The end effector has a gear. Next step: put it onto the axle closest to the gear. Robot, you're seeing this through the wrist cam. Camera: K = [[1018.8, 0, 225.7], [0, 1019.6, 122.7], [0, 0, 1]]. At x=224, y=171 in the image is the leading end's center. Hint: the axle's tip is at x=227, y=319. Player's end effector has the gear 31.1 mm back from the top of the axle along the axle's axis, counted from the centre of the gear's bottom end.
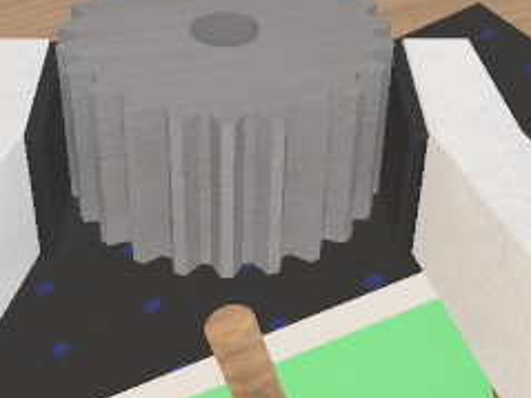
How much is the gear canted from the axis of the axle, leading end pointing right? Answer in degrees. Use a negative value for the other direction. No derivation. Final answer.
-16
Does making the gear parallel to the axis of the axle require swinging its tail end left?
yes
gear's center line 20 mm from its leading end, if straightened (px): x=177, y=42
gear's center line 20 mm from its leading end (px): x=224, y=38
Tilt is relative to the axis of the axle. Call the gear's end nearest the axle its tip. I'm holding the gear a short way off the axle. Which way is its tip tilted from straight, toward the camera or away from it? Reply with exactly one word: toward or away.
away
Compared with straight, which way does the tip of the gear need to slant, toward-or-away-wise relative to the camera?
Toward the camera
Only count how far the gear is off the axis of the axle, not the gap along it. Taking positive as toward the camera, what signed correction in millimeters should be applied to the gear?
-7.5 mm
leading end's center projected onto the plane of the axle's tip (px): x=284, y=334
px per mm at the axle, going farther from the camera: 4.5
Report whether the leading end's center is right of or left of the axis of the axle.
right
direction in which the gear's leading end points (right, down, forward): [0.00, 0.82, 0.58]
